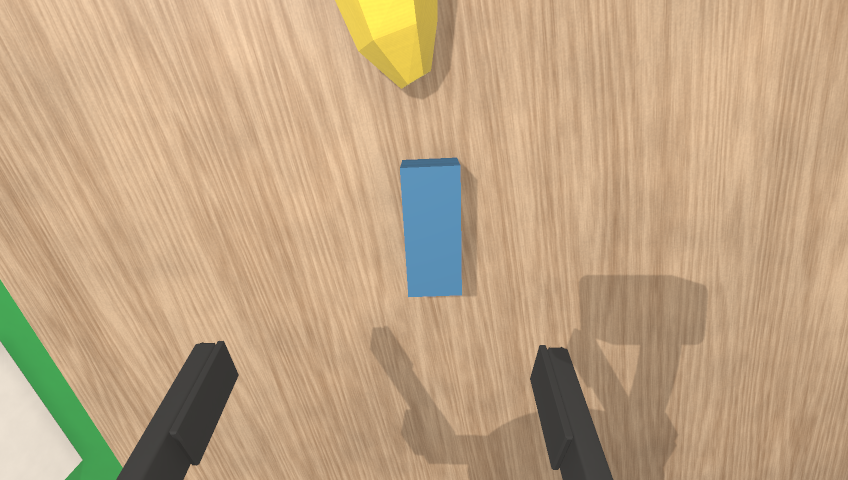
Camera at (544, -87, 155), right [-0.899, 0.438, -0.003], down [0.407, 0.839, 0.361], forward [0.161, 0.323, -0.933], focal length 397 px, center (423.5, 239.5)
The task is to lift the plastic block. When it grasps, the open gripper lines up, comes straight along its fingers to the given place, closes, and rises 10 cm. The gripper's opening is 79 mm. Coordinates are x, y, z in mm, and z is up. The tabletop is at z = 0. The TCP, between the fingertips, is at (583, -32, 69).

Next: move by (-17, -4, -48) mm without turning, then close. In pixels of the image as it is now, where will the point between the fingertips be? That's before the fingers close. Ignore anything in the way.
(433, 250)

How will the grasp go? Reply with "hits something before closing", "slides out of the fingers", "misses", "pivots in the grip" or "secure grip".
misses

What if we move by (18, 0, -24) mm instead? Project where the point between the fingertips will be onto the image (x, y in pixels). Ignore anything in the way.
(343, 331)

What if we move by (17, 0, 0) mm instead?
(327, 382)

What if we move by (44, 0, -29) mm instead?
(279, 351)
